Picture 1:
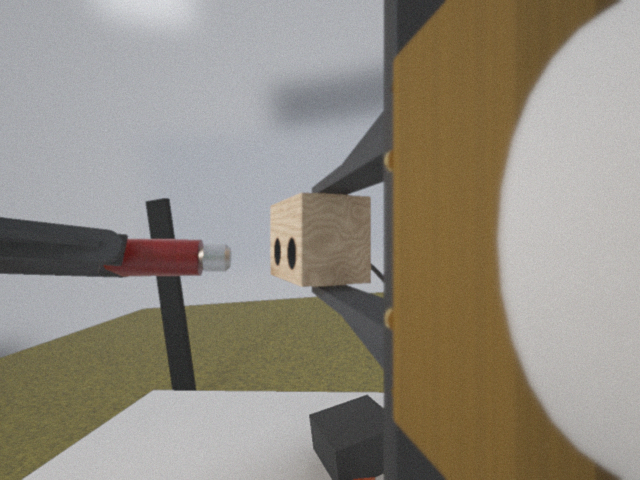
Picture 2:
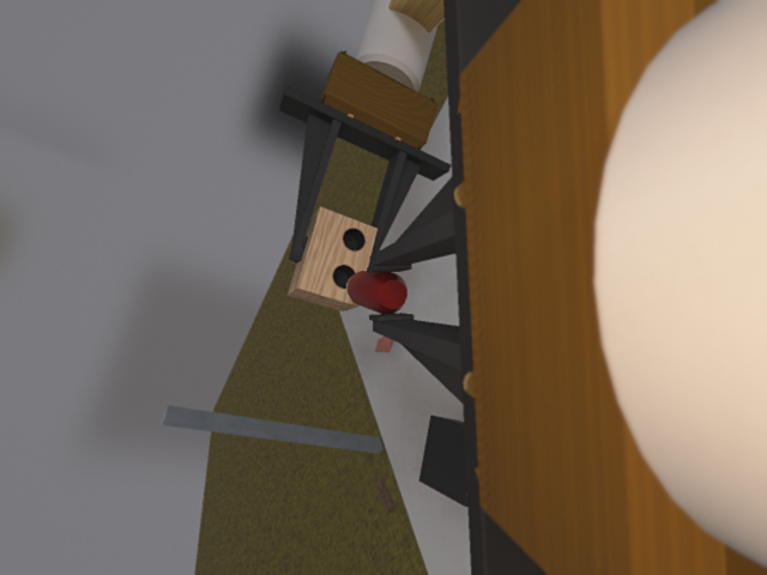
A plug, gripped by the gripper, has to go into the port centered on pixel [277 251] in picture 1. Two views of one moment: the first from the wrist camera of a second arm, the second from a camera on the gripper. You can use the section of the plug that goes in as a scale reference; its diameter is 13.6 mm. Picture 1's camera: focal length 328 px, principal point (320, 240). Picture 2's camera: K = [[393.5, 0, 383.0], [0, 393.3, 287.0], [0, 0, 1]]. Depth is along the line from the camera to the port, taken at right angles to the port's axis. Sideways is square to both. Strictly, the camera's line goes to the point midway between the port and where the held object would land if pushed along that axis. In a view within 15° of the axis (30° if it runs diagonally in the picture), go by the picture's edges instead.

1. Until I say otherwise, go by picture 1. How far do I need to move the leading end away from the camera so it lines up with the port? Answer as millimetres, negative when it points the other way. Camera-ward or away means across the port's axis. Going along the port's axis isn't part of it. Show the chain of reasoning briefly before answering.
Picture 1: leading end at (230, 257), port at (277, 251)
Picture 2: leading end at (357, 286), port at (344, 276)
Let g be the gap along the axis, d the offset away from picture 1's camera, and s the offset downward in picture 1
s ≈ 2.5 mm
In picture 1 it looks 23.3 mm out along the axis: 0.97 g + 0.25 d = 23.3
In picture 2 it looks 3.3 mm out along the axis: 0.34 g - 0.66 d + 0.67 s = 3.3
Solving: g = 21.8 mm, d = 8.8 mm
=> -8.8
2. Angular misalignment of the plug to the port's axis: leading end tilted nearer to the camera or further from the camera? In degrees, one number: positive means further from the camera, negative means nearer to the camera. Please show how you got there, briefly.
If it were straight, the plug would be seen about 83° from end-on
It's seen about 96° from end-on
Its back end leans 96 - 83 = 13° further from the camera, so its leading end points nearer to the camera
=> -13
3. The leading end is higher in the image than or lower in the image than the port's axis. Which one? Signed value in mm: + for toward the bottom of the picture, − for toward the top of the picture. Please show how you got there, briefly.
Leading end at (230, 257), port at (277, 251)
Gap along the axis ≈ 21.8 mm
Pushed straight in, it lands at (273, 256)
Its miss has a component of 5.0 px toward the bottom of the picture
Scale that way ≈ 1.96 px/mm
Offset = 5.0 / 1.96 = 2.6 mm
=> 2.6
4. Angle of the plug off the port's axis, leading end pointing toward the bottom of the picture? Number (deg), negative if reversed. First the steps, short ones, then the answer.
Leading end at (230, 257)
30 mm back along its center line: (166, 257)
If it were straight, that would be at (163, 259)
The difference has a component of 1.4 px toward the top of the picture
At about 2.11 px/mm, that's 1.4 / 2.11 = 0.7 mm
Its back end leans asin(0.7 / 30) = 1° that way, so its leading end points toward the bottom of the picture
=> 1
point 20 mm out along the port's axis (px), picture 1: (236, 252)
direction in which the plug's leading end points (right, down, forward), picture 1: [0.99, 0.01, 0.16]
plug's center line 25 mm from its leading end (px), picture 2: (371, 289)
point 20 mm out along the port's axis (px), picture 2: (355, 270)
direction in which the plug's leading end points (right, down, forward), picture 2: [-0.32, -0.06, 0.95]
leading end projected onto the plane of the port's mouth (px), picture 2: (345, 292)
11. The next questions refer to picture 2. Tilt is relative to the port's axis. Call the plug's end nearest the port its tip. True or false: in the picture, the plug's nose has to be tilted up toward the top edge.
False
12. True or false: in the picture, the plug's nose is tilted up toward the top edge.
True
